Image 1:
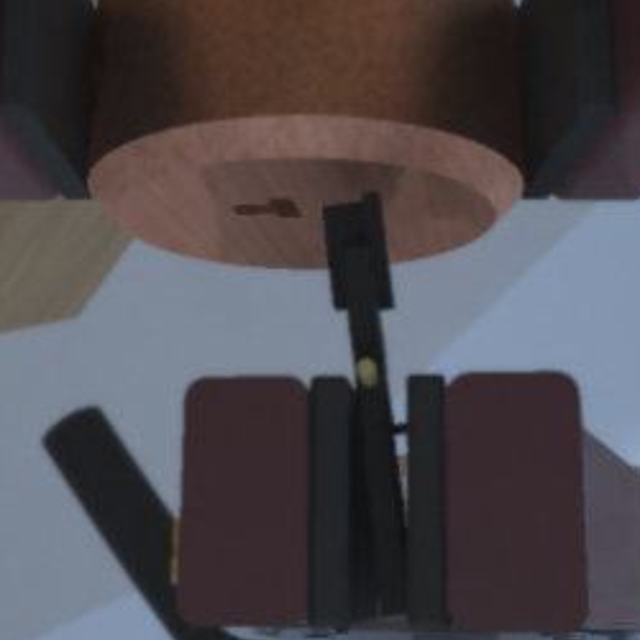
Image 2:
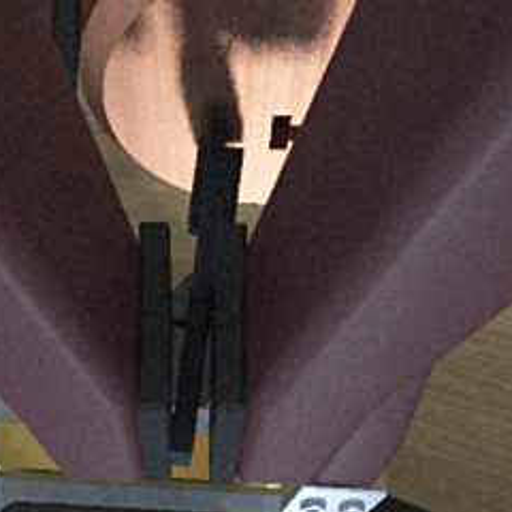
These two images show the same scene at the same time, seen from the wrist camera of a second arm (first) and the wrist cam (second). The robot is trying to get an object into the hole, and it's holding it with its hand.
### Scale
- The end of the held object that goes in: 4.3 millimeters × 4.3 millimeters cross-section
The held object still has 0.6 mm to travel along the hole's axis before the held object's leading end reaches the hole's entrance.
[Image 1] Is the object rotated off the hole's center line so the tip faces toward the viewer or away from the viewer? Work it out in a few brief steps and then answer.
If it were straight, the object would be seen about 73° from end-on
It's seen about 65° from end-on
Its tail end leans 73 - 65 = 8° toward the viewer, so its tip points away from the viewer
Answer: away

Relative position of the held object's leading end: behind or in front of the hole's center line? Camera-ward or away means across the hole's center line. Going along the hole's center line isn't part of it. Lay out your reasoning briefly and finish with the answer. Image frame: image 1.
Image 1: tip at [352, 207], hole at [265, 209]
Image 2: tip at [221, 149], hole at [296, 133]
Let g be the gap along the axis, d the offset away from image 1's camera, and s the offset to the right in image 1
s ≈ 6.6 mm
In image 1 it looks -0.3 mm out along the axis: 0.95 g + 0.3 d - 0.01 s = -0.3
In image 2 it looks 1.0 mm out along the axis: 0.8 g - 0.58 d - 0.16 s = 1.0
Solving: g = 0.6 mm, d = -2.7 mm
Answer: in front

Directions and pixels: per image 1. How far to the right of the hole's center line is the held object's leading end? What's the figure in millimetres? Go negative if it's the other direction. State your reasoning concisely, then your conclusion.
Tip at [352, 207], hole at [265, 209]
Gap along the axis ≈ 0.6 mm
Pushed straight in, it lands at [352, 199]
Its miss has a component of 87.0 px to the right
Scale that way ≈ 13.26 px/mm
Offset = 87.0 / 13.26 = 6.6 mm
Answer: 6.6
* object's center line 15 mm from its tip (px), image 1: [374, 401]
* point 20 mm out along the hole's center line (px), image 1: [261, 471]
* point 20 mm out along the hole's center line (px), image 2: [299, 333]
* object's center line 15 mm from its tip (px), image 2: [201, 303]
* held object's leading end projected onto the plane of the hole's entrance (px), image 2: [221, 143]

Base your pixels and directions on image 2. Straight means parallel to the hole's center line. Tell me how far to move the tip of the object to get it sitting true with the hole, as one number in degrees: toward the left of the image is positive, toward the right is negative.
7°

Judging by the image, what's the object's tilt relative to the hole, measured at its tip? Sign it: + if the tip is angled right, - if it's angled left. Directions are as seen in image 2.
7°
